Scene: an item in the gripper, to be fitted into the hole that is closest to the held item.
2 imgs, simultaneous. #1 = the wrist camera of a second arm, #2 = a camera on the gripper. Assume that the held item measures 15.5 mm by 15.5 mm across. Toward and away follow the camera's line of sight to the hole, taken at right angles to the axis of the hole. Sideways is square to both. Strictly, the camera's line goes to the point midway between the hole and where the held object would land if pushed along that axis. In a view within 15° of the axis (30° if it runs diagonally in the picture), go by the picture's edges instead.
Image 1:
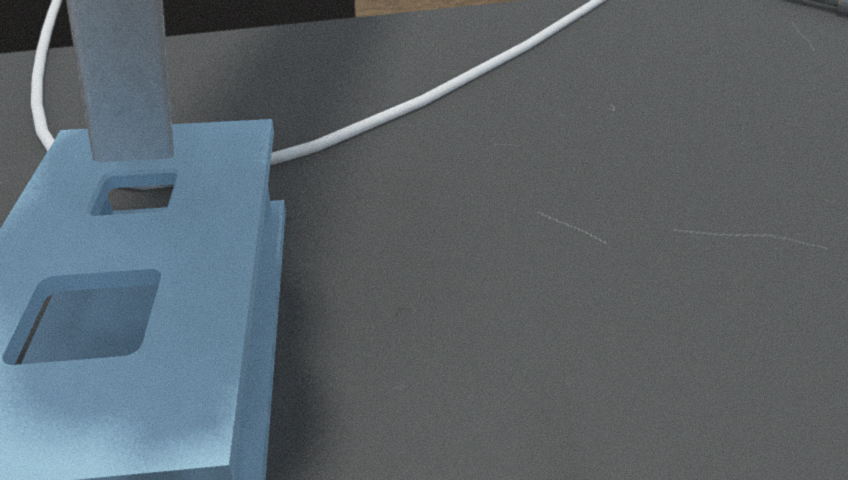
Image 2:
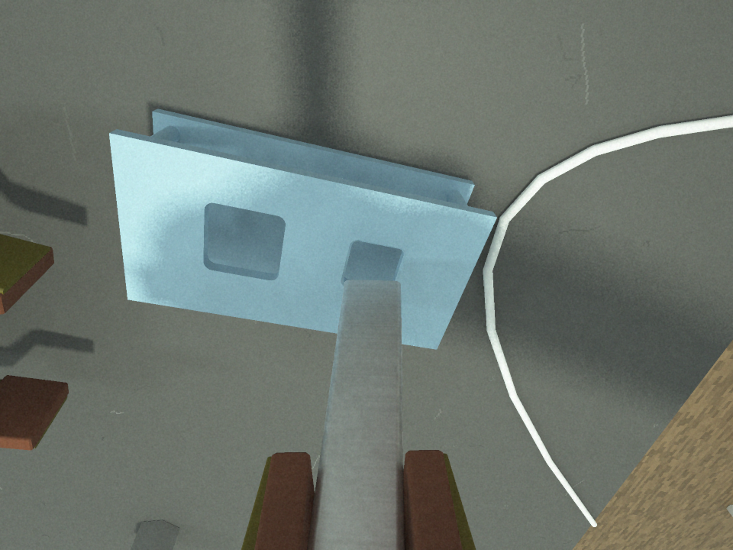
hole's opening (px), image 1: (134, 190)
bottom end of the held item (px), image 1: (132, 139)
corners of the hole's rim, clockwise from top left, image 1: (105, 173), (177, 169), (165, 209), (87, 214)
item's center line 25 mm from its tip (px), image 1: (118, 25)
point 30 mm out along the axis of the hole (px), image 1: (94, 61)
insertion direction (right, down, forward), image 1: [0.00, 0.79, 0.61]
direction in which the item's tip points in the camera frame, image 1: [-0.16, 0.76, 0.63]
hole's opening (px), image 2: (373, 268)
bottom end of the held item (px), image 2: (372, 300)
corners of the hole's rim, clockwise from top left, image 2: (353, 241), (405, 251), (391, 293), (342, 284)
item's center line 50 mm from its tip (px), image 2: (361, 487)
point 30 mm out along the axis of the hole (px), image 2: (377, 334)
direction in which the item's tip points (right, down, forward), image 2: [0.06, -0.67, 0.74]
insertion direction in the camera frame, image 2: [-0.02, -0.56, 0.83]
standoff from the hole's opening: 12.6 mm
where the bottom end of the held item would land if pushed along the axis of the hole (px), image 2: (371, 275)
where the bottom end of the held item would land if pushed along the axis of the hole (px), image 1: (147, 190)
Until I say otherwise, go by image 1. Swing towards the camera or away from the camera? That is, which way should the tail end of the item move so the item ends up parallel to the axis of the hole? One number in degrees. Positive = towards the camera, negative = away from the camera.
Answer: -5
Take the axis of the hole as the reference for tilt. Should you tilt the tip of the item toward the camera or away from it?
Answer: toward
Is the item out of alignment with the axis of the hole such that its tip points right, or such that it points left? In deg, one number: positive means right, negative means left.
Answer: -8
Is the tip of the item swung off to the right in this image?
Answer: No.
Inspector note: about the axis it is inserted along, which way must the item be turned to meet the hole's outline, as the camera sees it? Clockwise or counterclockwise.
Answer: clockwise
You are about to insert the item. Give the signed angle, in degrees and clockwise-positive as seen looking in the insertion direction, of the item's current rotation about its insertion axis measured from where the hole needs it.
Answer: -14°
